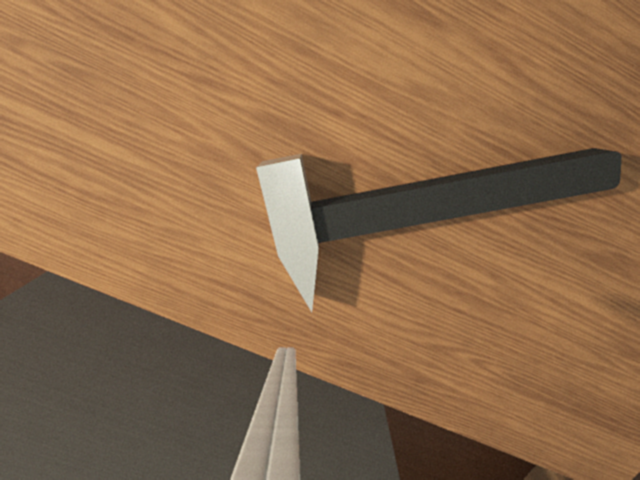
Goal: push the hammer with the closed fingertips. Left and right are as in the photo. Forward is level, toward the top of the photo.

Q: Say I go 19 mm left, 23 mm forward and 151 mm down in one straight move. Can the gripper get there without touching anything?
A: No
